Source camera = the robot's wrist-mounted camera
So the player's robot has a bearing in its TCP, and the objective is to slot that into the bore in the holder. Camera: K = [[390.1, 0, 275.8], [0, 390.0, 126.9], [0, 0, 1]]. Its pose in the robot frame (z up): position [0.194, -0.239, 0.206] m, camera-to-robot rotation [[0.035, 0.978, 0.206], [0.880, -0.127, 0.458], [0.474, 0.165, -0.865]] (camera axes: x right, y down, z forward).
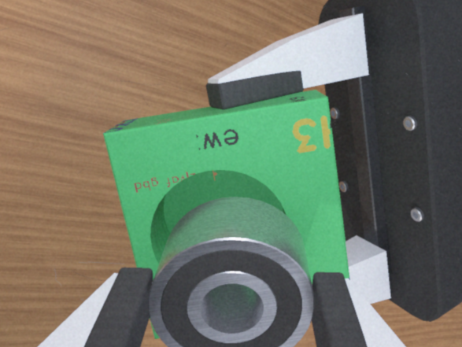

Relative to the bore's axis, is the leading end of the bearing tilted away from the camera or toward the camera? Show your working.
If it were straight, the bearing would be seen about 30° from end-on
It's seen about 38° from end-on
Its back end leans 38 - 30 = 8° away from the camera, so its leading end points toward the camera
So: toward
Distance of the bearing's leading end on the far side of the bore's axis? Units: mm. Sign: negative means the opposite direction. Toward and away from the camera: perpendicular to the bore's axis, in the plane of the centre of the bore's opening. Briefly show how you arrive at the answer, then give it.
Leading end at (235, 258), bore at (220, 235)
Gap along the axis ≈ 5.4 mm
Pushed straight in, it lands at (236, 249)
Its miss has a component of 12.7 px away from the camera
Scale that way ≈ 3.09 px/mm
Offset = 12.7 / 3.09 = 4.1 mm
So: 4.1
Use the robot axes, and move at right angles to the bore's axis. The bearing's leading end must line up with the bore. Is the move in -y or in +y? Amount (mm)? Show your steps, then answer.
Move right ≈ -5.0 mm, along [0.14, 0.91, 0.40]
Move away from the camera ≈ -4.1 mm, along [0.99, -0.13, -0.06]
y: -5.0 × 0.91 + -4.1 × -0.13 = -4.0 mm
So: -y, 4.0 mm
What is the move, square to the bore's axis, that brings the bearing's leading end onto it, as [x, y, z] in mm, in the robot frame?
[-4.7, -4.0, -1.8]
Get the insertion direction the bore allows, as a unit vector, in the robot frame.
[0.00, 0.40, -0.91]
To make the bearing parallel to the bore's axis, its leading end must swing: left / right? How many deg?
left, 1°
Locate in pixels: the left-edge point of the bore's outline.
(150, 231)
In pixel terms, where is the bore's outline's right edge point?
(288, 239)
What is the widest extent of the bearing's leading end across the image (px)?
140 px
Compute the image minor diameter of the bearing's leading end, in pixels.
116 px
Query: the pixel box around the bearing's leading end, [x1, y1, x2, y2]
[165, 197, 305, 313]
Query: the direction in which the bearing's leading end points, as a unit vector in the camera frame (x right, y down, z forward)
[-0.05, -0.33, 0.94]
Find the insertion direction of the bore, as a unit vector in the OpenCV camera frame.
[-0.08, -0.20, 0.98]
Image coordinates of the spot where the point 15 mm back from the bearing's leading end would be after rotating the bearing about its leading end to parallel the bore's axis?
(234, 290)
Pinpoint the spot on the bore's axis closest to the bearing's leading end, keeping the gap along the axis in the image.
(219, 244)
